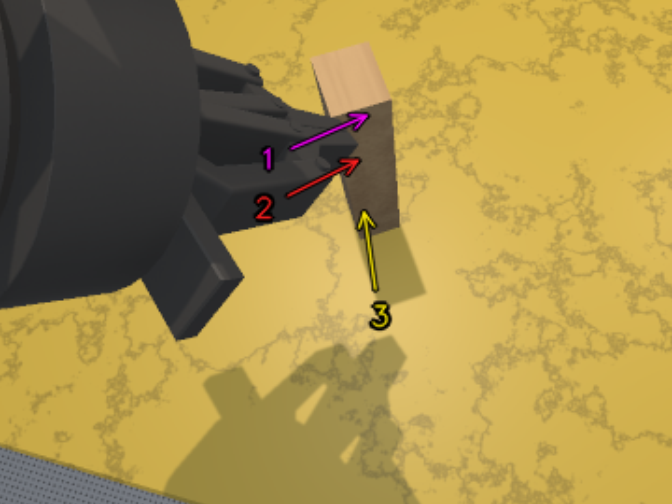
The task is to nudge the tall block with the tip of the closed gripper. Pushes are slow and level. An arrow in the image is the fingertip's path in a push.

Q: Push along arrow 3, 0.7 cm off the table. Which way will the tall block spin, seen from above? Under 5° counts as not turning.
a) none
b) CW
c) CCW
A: b
